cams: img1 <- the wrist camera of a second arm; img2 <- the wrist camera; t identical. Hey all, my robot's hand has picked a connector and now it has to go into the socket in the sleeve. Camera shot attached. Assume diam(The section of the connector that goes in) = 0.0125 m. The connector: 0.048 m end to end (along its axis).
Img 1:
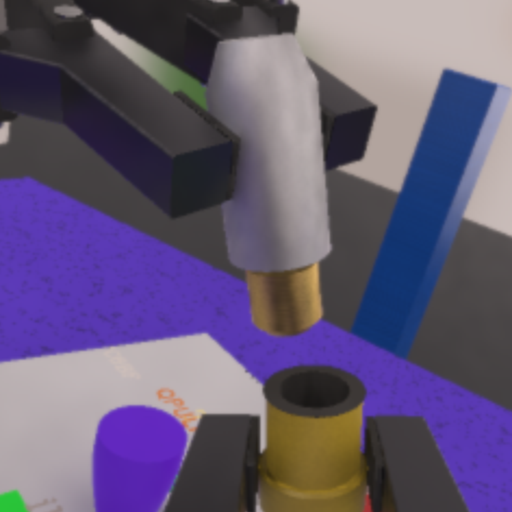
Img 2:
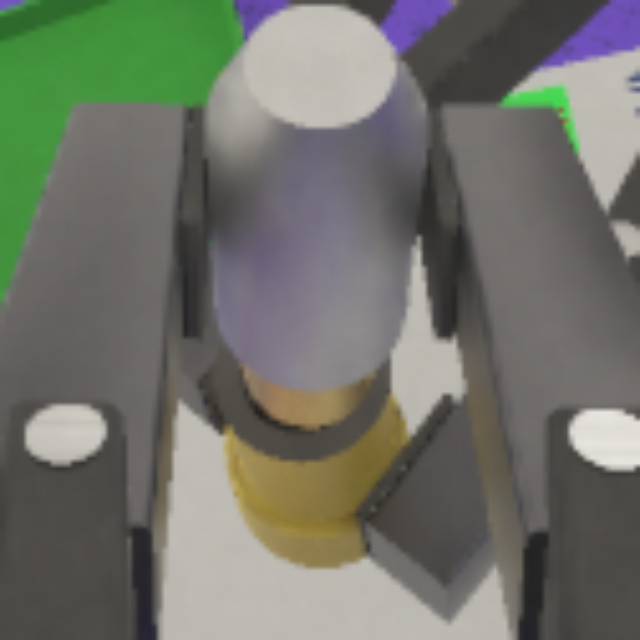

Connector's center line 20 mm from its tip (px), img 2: [311, 262]
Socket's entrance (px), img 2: [301, 372]
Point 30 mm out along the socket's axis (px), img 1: [318, 226]
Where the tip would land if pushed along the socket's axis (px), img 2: [318, 425]
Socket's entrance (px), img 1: [314, 389]
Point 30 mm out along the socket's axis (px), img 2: [268, 208]

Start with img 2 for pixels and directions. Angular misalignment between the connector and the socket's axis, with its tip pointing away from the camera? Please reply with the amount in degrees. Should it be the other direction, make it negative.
+3
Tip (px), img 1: [288, 325]

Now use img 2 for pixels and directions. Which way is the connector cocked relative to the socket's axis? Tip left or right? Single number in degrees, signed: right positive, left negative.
-6

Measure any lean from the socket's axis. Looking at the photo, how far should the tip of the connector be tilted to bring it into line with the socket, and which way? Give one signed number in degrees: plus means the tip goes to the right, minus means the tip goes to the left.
6°

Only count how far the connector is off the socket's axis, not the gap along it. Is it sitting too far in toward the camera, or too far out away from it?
Too far in toward the camera

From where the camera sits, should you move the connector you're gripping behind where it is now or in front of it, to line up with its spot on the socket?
Behind
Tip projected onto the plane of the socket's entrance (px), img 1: [287, 379]
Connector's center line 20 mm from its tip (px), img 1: [276, 217]
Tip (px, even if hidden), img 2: [307, 371]

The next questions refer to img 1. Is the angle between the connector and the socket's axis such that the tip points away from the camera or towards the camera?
Away

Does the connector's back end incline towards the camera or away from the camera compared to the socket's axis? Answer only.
Towards
